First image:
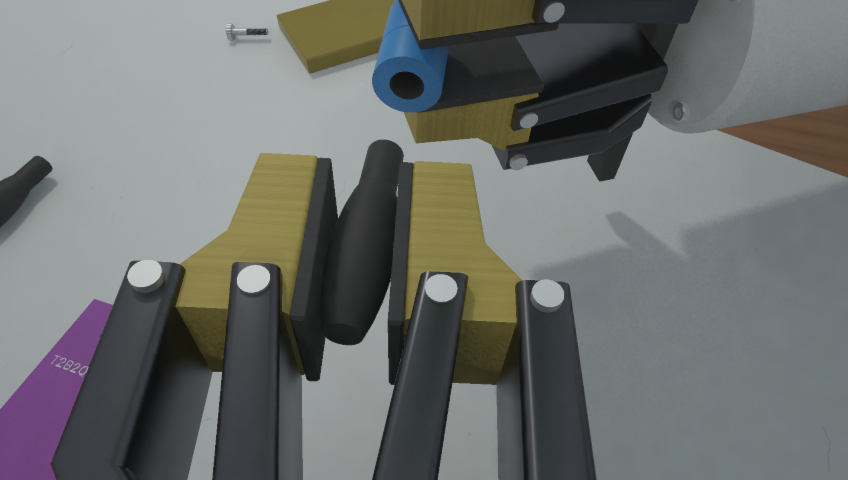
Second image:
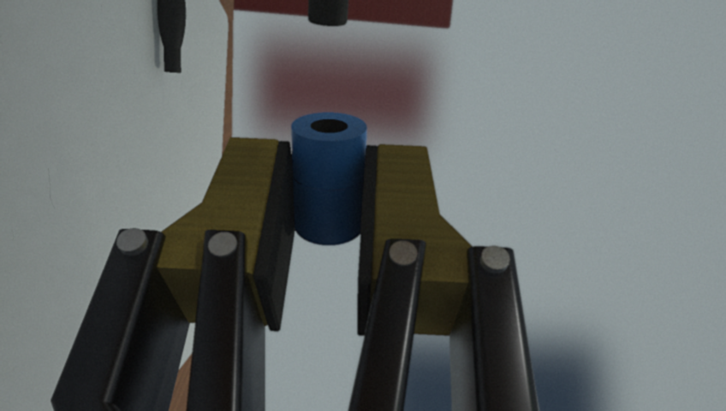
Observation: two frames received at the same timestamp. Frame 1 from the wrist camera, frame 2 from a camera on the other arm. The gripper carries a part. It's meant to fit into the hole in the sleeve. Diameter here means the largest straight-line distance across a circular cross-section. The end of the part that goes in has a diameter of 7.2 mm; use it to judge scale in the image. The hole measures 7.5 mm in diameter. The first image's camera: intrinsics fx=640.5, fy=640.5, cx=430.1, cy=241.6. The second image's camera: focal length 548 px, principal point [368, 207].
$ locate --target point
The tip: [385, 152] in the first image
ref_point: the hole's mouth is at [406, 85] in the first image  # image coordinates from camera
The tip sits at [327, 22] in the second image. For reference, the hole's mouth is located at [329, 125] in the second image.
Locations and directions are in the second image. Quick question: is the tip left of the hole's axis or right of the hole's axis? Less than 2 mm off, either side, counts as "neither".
neither
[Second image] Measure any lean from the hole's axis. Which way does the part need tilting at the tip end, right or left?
Right
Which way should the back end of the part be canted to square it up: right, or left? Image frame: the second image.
It should be canted left.
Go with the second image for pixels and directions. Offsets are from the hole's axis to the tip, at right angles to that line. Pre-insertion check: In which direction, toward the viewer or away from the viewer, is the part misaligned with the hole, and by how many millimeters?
Away from the viewer, 1.3 mm
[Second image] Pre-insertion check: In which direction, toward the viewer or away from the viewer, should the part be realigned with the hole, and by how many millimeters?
Toward the viewer, 1.3 mm
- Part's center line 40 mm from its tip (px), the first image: [344, 327]
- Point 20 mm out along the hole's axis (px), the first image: [392, 153]
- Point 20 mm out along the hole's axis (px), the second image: [329, 21]
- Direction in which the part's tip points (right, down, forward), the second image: [-0.08, 0.86, 0.51]
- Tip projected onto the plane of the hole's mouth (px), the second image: [327, 123]
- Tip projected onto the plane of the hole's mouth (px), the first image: [400, 86]
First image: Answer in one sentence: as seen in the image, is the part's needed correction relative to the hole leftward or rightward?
Its needed correction is rightward.
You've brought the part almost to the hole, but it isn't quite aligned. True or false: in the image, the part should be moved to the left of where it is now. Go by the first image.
False
